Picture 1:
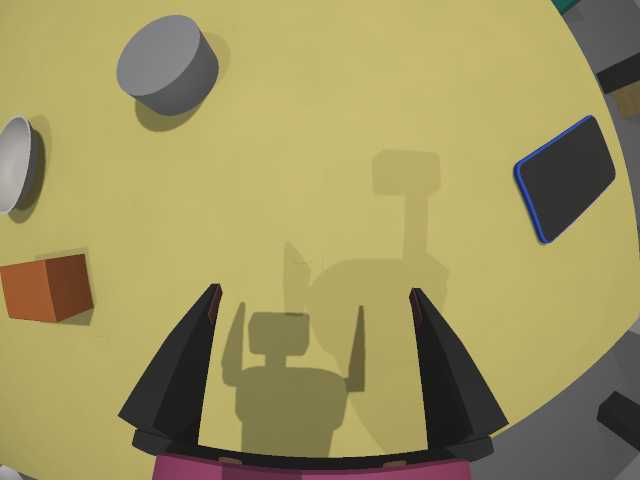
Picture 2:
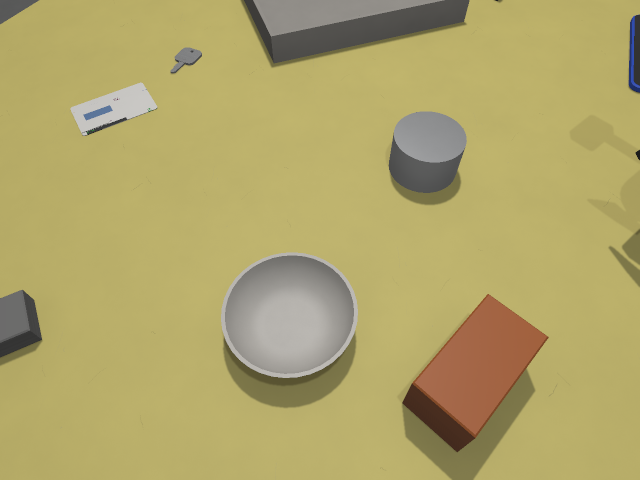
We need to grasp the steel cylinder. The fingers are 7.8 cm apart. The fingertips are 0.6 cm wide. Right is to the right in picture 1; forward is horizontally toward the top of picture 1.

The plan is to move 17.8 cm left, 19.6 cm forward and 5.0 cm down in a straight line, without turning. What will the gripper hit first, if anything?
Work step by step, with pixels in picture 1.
Path of the gripper's tip: (315, 292) to (108, 30)
Height above the table: 8.5 cm to 3.5 cm
After 21.6 cm, a finger hits the steel cylinder at (166, 43).
Answer: The steel cylinder
